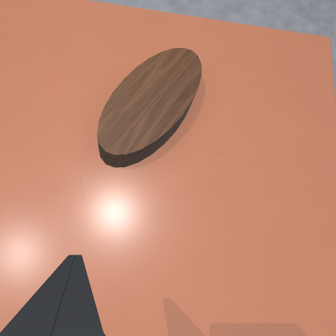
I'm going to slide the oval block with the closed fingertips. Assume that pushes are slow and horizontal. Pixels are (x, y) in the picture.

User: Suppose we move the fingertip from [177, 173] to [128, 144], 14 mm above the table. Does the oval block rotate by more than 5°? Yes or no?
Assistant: Yes
